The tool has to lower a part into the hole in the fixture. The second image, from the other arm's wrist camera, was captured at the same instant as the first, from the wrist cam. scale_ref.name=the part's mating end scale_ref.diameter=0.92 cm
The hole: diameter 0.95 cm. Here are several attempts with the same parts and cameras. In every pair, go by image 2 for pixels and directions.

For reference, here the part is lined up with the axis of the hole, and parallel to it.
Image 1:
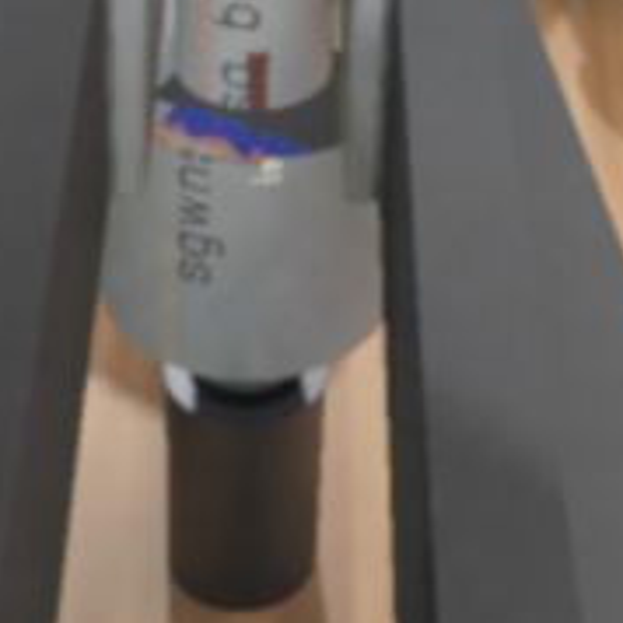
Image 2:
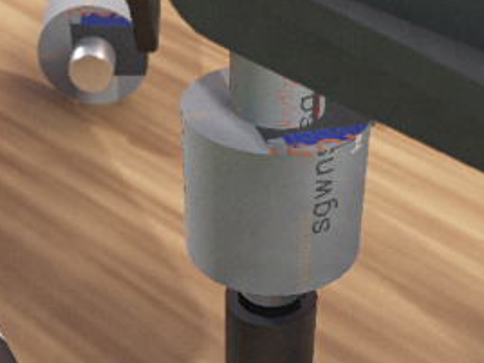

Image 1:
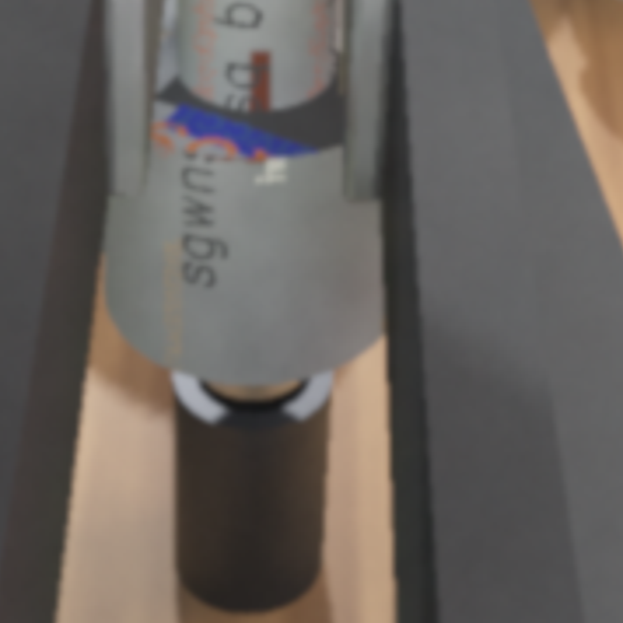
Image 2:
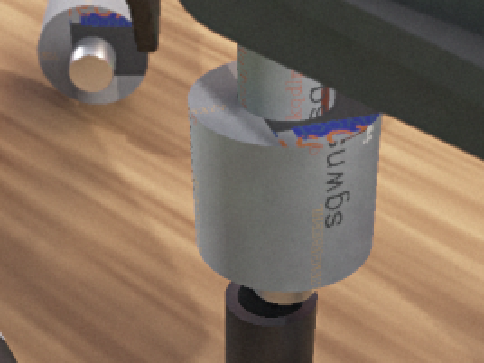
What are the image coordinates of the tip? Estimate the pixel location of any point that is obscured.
(284, 284)

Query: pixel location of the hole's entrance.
(271, 295)
